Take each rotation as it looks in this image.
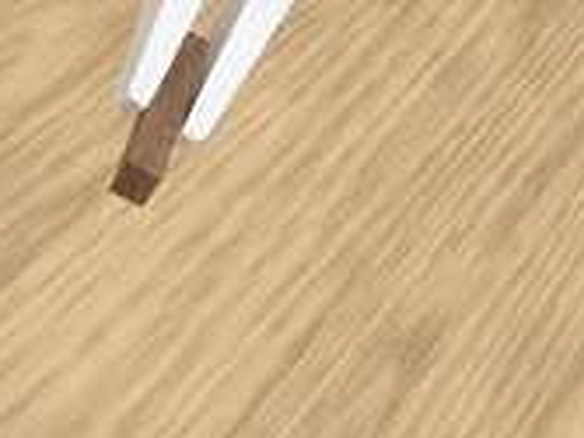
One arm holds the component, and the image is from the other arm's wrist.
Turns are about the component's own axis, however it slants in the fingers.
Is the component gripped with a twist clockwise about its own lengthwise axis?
no
